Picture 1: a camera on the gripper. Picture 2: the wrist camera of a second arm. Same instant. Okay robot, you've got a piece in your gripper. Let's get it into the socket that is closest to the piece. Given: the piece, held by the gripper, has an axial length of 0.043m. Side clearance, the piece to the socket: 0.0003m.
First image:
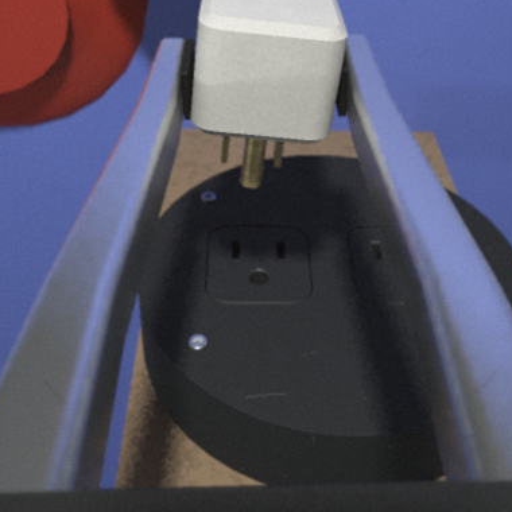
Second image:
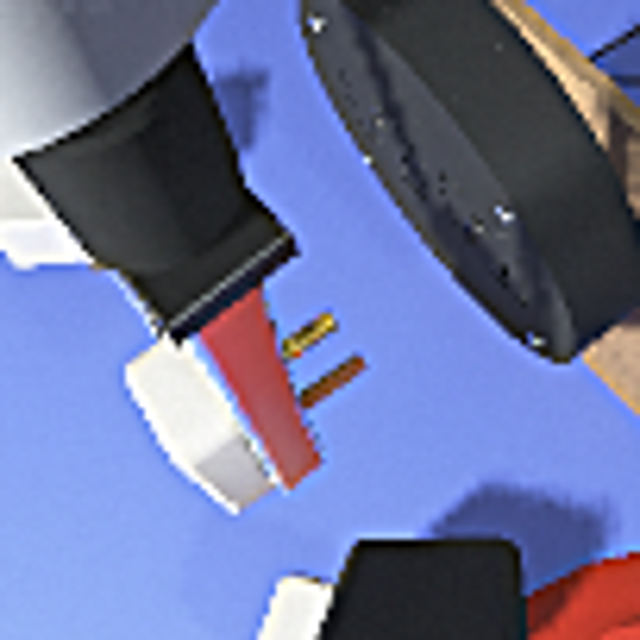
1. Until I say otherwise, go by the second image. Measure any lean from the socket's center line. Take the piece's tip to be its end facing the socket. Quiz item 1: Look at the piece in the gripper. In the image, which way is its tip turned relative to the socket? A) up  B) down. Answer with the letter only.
B
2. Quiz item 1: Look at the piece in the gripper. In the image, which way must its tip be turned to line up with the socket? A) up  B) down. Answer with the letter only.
A
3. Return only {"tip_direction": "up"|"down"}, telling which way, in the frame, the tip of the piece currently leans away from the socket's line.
{"tip_direction": "down"}
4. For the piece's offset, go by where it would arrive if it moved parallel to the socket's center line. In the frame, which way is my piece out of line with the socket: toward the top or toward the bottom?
top
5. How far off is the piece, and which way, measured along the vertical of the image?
3.1 mm toward the top
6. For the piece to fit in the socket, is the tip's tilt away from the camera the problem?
No
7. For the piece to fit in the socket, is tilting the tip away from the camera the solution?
Yes
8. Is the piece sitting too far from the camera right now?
No
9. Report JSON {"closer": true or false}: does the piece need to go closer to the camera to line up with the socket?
{"closer": false}
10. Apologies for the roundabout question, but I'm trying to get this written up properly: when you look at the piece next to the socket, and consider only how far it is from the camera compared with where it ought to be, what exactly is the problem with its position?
It's too close to the camera
